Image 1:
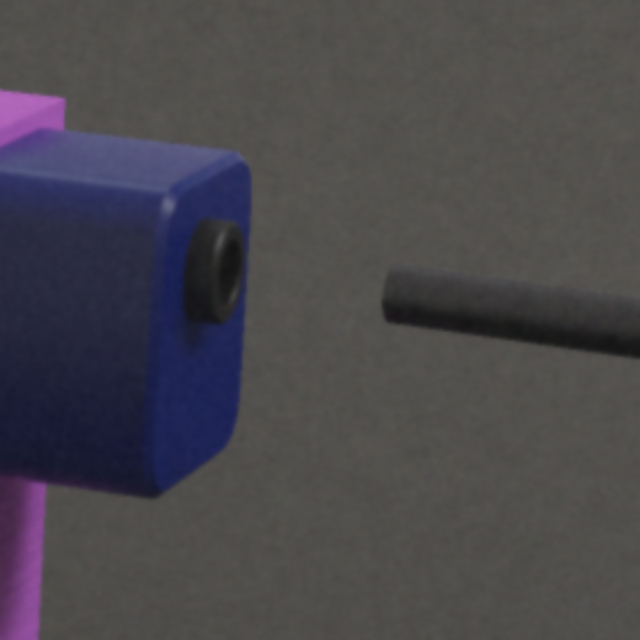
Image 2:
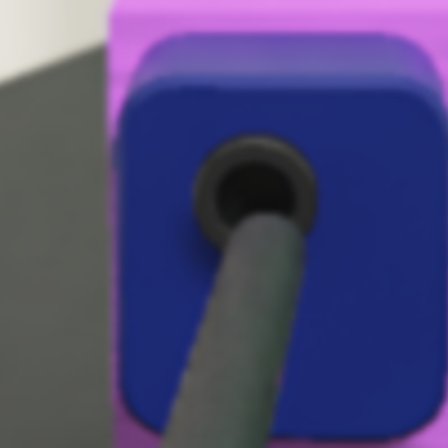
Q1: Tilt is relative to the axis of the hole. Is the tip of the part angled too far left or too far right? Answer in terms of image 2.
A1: Too far right

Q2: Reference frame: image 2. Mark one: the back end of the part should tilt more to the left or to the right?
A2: right

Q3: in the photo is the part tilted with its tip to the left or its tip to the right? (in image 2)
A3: right

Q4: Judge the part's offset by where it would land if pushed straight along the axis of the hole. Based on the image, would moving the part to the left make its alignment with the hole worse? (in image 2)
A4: No

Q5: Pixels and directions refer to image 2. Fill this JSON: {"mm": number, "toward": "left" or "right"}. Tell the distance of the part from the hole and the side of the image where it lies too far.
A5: {"mm": 1, "toward": "right"}
